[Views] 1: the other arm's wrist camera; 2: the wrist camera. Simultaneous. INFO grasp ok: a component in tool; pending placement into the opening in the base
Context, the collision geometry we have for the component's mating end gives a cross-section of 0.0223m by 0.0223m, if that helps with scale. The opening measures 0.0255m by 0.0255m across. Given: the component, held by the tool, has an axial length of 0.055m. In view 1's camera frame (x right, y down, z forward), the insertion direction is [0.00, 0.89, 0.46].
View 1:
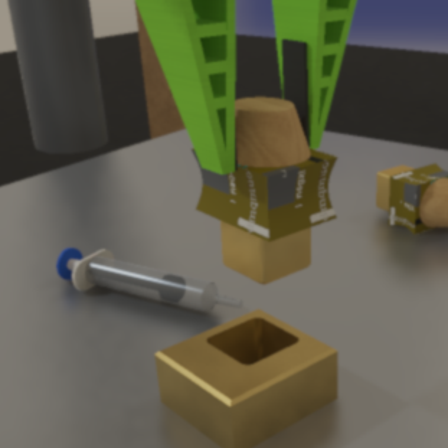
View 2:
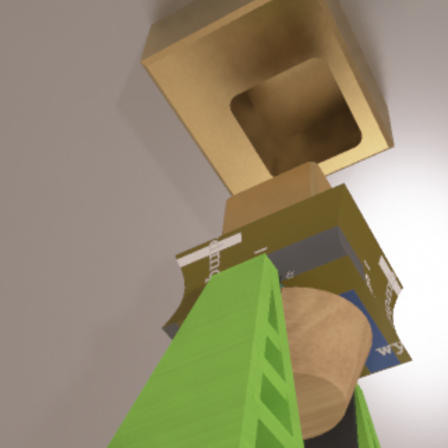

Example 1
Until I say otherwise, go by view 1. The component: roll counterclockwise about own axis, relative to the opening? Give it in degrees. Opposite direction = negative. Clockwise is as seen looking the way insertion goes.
1

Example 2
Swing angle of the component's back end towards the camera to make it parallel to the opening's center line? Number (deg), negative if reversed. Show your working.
Tip at (267, 265)
50 mm back along its center line: (262, 119)
If it were straight, that would be at (259, 119)
The difference has a component of 0.4 px towards the camera
At about 0.78 px/mm, that's 0.4 / 0.78 = 0.5 mm
Its back end leans asin(0.5 / 50) = 1° that way, so its tip points away from the camera
=> -1

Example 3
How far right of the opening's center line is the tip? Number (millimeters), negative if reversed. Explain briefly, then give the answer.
Tip at (267, 265), opening at (252, 339)
Gap along the axis ≈ 28.9 mm
Pushed straight in, it lands at (270, 338)
Its miss has a component of 18.1 px right
Scale that way ≈ 2.8 px/mm
Offset = 18.1 / 2.8 = 6.5 mm
=> 6.5

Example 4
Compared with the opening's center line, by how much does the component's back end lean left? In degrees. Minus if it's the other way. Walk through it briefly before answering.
Tip at (267, 265)
50 mm back along its center line: (262, 119)
If it were straight, that would be at (259, 119)
The difference has a component of 3.2 px right
At about 3.24 px/mm, that's 3.2 / 3.24 = 1.0 mm
Its back end leans asin(1.0 / 50) = 1° that way, so its tip points left
=> -1
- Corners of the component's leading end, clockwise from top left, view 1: (223, 265), (270, 247), (311, 266), (263, 285)
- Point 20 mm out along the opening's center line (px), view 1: (249, 290)
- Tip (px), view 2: (292, 215)
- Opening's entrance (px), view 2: (297, 122)
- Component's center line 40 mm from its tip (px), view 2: (289, 347)
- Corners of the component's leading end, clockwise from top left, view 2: (226, 198), (313, 159), (356, 231), (274, 264)
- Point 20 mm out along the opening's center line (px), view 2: (297, 168)
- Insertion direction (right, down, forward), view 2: [0.00, -0.72, 0.70]
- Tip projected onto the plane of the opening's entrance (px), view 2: (292, 145)

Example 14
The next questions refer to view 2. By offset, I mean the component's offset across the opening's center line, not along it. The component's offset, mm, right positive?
-1.1 mm
